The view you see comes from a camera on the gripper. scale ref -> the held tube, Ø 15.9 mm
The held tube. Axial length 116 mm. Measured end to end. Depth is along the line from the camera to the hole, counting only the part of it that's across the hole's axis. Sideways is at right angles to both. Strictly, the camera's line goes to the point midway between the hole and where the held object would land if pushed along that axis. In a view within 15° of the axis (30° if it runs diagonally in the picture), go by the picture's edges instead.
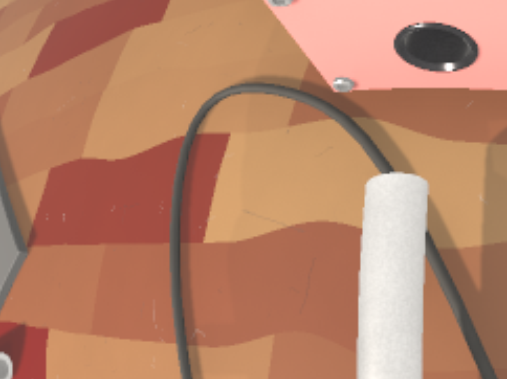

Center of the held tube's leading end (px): (397, 185)
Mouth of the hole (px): (435, 50)
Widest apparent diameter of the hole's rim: 64 px
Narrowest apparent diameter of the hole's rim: 35 px
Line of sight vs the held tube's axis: 67 degrees
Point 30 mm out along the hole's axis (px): (408, 140)
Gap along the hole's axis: 41.5 mm
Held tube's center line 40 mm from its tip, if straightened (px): (368, 338)
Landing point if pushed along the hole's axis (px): (432, 58)
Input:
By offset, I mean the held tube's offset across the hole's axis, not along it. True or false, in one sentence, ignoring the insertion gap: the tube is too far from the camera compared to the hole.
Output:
True, it is too far from the camera.
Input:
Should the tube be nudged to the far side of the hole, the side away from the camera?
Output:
No
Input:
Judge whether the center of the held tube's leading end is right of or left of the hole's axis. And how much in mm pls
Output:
Left, 0.1 mm
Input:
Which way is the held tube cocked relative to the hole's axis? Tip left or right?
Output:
Left
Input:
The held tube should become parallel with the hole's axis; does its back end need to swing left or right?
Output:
Left
